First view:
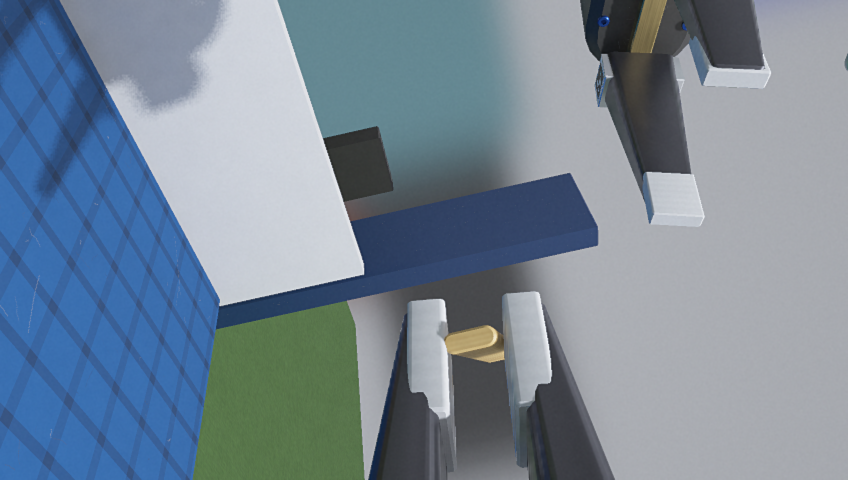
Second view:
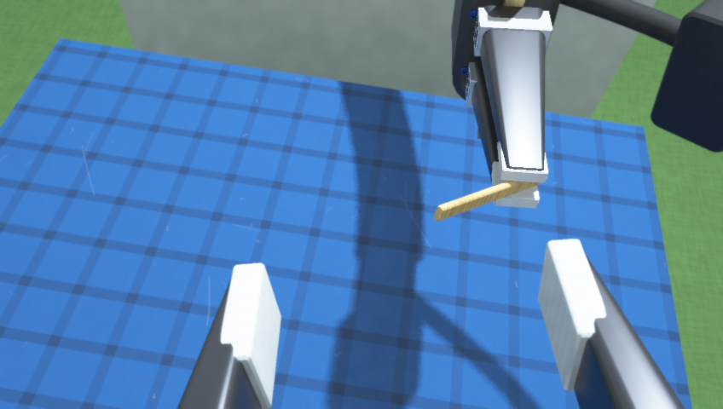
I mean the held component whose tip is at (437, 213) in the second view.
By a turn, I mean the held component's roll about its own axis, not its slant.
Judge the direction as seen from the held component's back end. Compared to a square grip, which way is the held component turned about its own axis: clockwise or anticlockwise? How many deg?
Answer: 8° anticlockwise

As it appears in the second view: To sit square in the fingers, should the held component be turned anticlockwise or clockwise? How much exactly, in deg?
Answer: 8° anticlockwise

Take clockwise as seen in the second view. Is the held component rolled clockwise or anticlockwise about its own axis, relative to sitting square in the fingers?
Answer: clockwise

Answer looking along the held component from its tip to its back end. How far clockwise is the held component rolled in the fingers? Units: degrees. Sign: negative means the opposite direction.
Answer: 8
